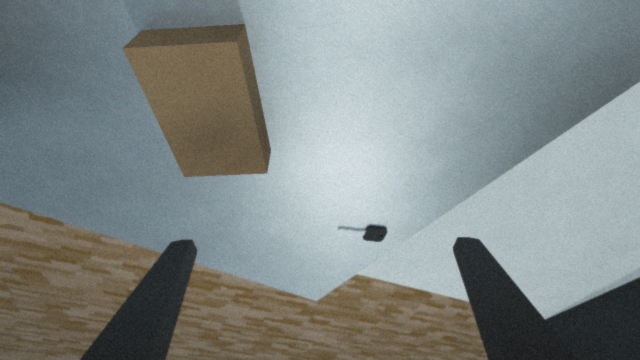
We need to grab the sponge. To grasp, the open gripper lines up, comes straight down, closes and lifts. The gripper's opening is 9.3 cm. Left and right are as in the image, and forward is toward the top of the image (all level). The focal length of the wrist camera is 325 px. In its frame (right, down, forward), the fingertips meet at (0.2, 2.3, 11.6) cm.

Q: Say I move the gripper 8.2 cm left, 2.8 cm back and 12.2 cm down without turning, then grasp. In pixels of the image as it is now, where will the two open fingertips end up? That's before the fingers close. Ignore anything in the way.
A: (135, 119) and (270, 118)

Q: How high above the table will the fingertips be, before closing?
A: 2.0 cm

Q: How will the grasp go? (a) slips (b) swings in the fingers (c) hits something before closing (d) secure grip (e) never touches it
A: d

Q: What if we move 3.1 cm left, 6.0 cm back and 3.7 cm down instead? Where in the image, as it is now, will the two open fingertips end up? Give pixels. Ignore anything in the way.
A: (187, 251) and (350, 249)

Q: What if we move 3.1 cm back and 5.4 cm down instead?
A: (237, 194) and (408, 192)

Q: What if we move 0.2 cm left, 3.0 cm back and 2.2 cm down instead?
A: (221, 242) and (418, 240)

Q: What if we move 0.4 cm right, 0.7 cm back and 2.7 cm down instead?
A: (224, 201) and (440, 199)
